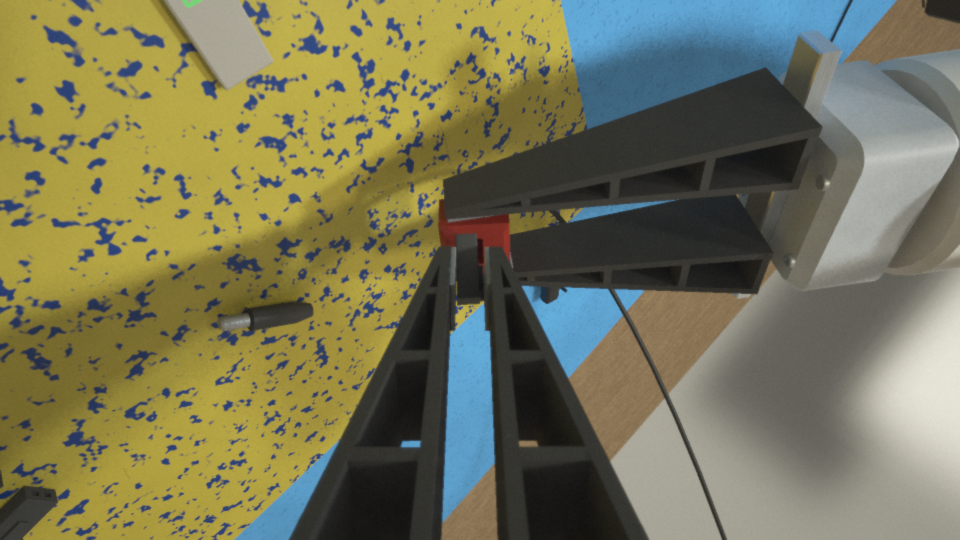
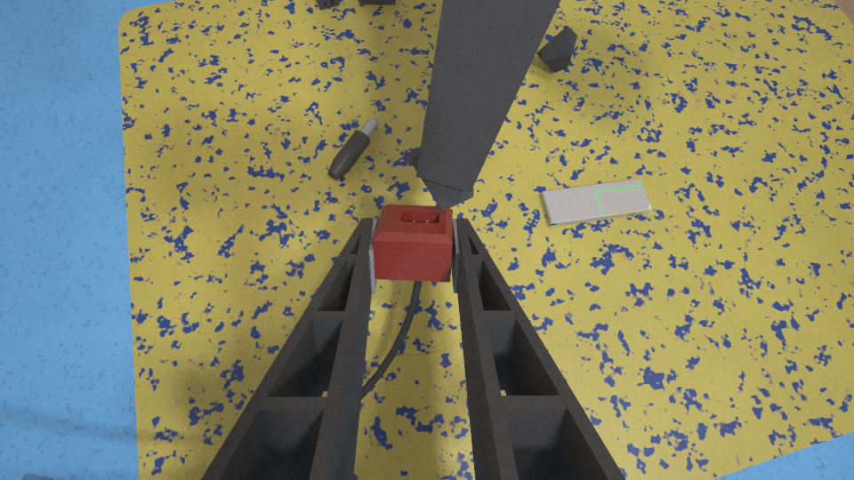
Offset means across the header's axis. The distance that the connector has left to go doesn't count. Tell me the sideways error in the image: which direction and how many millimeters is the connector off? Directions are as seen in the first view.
Left, 2 mm
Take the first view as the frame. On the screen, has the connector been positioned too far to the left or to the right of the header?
It has been positioned too far to the left.
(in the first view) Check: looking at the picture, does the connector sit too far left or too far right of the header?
Too far left
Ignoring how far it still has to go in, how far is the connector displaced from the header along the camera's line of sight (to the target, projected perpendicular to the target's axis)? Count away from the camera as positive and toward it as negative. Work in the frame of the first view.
-12 mm
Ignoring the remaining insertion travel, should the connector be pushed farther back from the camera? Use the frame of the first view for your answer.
Yes.
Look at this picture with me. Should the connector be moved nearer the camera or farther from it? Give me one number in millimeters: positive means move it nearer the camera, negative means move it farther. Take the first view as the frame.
-12 mm
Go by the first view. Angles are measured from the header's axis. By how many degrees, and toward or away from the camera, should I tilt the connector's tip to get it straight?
31.3 degrees, away from the camera.
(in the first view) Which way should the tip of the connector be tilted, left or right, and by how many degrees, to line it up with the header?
Right, 1.8 degrees
